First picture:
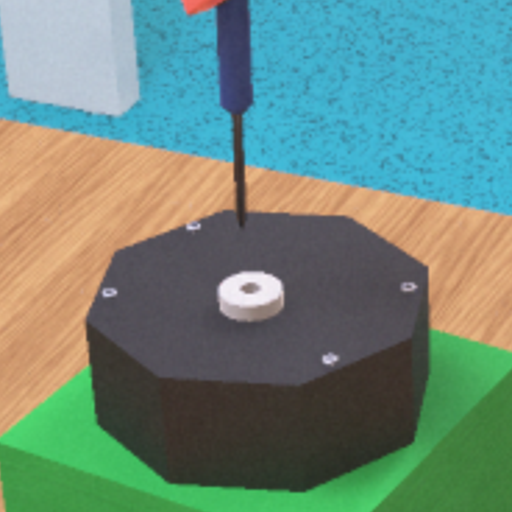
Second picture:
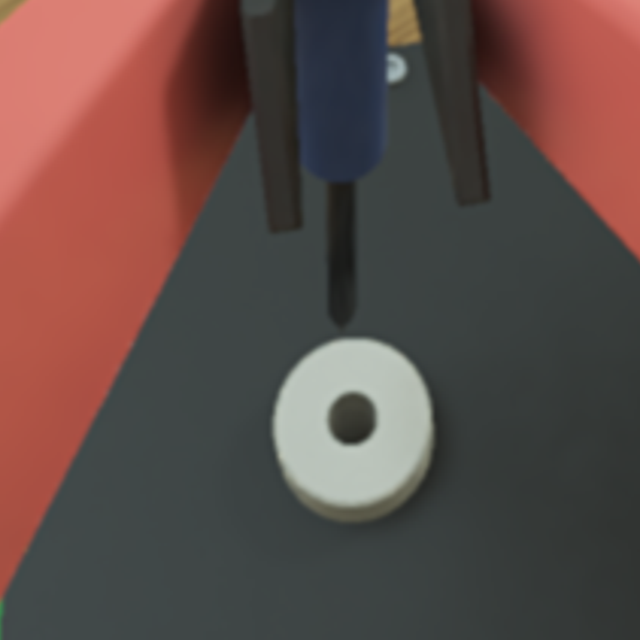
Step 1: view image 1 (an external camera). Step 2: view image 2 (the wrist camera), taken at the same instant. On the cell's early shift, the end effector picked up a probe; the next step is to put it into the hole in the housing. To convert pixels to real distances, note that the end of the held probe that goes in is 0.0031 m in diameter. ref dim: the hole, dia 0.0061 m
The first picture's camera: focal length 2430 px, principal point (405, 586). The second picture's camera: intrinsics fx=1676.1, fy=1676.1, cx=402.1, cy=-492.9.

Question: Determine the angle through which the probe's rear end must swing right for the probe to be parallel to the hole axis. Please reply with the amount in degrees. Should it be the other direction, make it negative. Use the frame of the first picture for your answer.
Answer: -1.2
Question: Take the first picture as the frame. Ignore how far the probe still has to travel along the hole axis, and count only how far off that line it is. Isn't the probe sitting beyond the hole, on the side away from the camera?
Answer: Yes
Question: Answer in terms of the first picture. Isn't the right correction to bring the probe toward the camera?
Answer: Yes
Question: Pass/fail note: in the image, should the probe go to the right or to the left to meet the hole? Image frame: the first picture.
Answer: To the right
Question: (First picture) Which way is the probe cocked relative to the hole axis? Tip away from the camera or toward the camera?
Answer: Toward
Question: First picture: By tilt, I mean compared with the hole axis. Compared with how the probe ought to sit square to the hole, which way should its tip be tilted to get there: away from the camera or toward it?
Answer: Away from the camera
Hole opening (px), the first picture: (250, 288)
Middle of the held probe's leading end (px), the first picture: (242, 230)
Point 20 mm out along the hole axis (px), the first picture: (246, 225)
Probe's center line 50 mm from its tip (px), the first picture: (234, 57)
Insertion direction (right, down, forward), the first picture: [0.02, 0.79, 0.61]
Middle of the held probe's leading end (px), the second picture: (341, 331)
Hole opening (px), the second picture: (352, 418)
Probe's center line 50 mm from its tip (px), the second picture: (339, 59)
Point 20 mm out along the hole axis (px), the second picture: (341, 346)
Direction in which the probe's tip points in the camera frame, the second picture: [-0.02, 0.80, 0.60]
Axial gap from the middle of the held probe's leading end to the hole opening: 17.1 mm
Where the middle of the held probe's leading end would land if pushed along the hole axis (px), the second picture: (351, 393)
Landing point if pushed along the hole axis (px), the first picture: (245, 283)
